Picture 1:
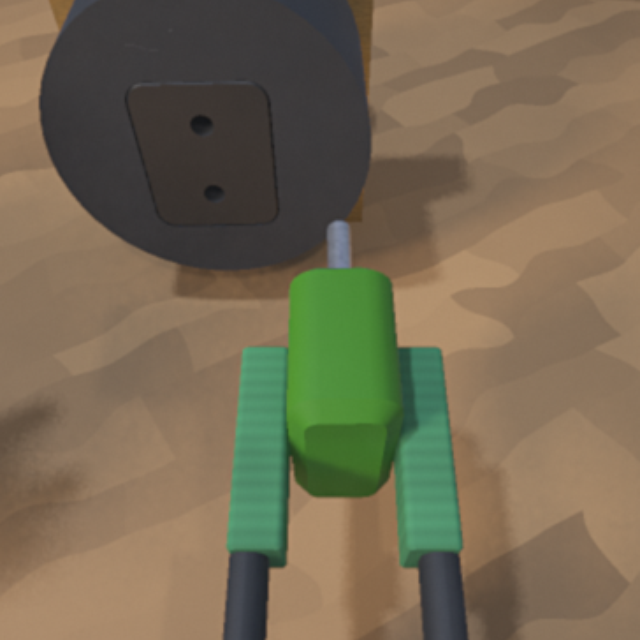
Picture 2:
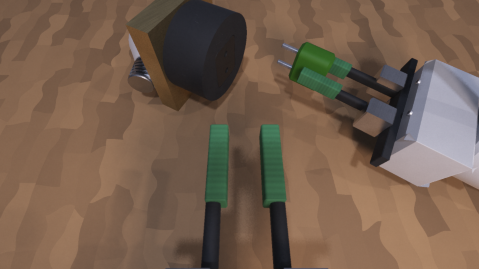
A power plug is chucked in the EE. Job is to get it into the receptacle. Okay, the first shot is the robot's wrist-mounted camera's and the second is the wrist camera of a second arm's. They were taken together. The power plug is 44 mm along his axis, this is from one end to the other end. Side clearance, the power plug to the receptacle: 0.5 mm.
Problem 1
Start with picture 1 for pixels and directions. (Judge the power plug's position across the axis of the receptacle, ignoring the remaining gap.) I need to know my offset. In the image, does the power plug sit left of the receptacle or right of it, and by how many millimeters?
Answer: Right of it, 29.4 mm
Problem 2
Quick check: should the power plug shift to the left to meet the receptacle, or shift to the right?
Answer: It should shift to the left.
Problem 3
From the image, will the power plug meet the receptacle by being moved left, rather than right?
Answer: Yes
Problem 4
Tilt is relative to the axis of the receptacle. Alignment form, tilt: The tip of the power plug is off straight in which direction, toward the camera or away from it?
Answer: The tip is off straight by 5° toward the camera.
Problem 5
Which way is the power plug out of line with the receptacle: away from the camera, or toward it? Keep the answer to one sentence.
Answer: It is out of line toward the camera.
